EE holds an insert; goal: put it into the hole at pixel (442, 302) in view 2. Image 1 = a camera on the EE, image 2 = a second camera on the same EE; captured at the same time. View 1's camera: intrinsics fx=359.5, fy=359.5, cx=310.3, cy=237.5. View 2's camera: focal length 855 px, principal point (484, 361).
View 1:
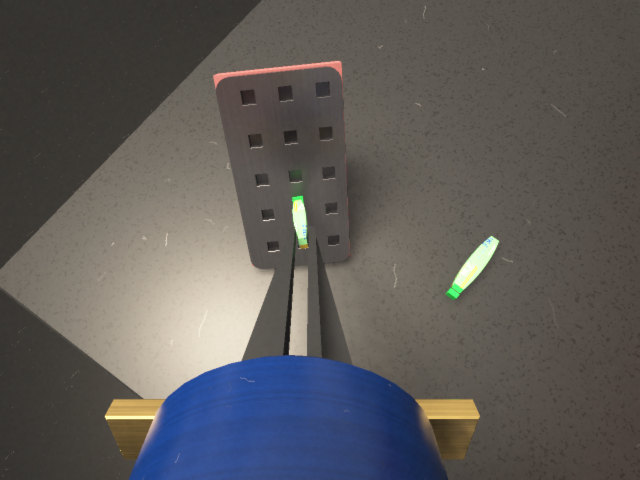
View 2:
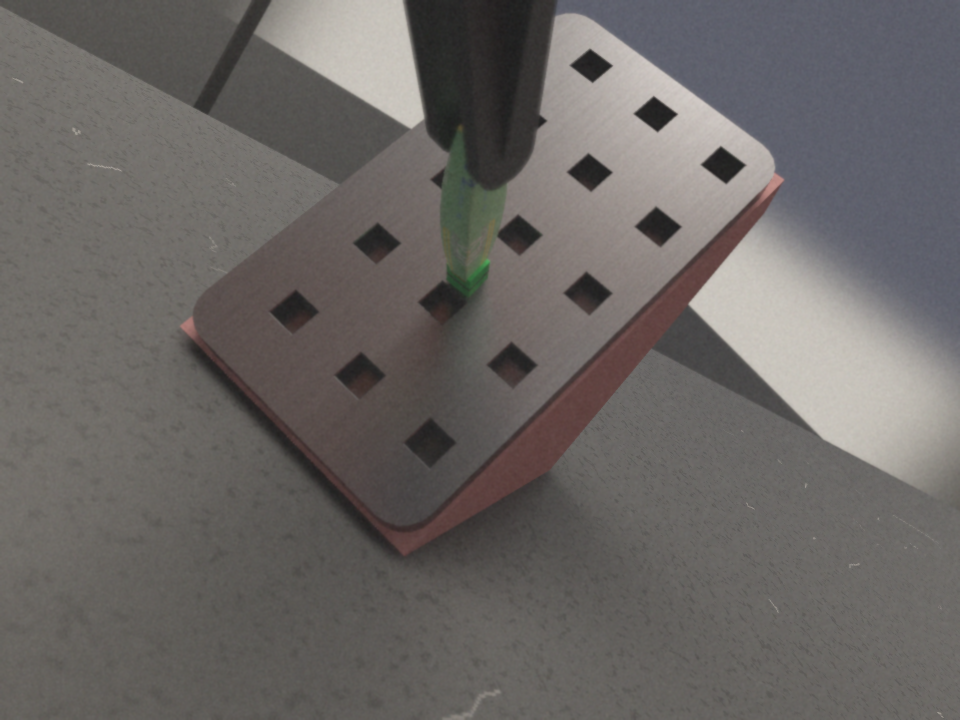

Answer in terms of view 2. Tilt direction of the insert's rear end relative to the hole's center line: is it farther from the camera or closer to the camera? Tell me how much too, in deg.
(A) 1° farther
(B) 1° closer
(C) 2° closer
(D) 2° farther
C
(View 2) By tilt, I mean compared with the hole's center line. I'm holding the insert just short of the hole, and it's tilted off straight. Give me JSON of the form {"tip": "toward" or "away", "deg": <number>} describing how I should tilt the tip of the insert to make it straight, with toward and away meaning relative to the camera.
{"tip": "toward", "deg": 2}
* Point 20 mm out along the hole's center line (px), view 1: (300, 224)
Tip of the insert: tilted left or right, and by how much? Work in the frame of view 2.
Left by 2°
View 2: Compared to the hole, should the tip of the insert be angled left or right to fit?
Right.
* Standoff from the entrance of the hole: 0 mm
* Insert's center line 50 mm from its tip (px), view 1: (302, 235)
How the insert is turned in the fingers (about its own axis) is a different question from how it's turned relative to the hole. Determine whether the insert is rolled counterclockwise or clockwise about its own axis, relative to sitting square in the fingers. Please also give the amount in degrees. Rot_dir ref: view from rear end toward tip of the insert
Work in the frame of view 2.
Counterclockwise, 9°
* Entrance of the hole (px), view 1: (299, 211)
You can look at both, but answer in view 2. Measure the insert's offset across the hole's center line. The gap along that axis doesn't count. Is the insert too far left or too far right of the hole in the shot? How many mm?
Right, 6 mm
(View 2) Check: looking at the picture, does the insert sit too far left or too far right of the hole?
Too far right
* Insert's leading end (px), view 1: (298, 201)
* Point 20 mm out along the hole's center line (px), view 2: (440, 259)
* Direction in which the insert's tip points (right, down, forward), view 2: [-0.06, 0.37, 0.93]
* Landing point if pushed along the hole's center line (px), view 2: (467, 280)
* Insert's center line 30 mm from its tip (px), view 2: (472, 212)
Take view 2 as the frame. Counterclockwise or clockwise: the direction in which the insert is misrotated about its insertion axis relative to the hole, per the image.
counterclockwise
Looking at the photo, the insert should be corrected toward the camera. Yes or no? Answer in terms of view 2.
Yes
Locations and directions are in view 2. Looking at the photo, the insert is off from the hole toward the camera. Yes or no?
No
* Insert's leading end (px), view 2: (467, 279)
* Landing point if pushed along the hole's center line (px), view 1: (298, 200)
